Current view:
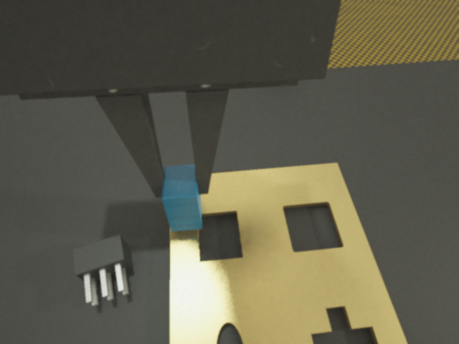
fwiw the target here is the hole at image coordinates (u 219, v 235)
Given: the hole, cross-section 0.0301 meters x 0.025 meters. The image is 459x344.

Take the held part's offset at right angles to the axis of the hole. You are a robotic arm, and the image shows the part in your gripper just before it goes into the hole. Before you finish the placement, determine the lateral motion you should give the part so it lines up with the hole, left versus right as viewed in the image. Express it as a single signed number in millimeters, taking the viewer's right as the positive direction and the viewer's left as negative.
+17.0 mm

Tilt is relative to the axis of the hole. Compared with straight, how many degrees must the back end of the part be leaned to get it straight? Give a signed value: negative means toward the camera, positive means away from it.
-8°

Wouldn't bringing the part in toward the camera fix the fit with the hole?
Yes

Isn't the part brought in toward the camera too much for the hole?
No
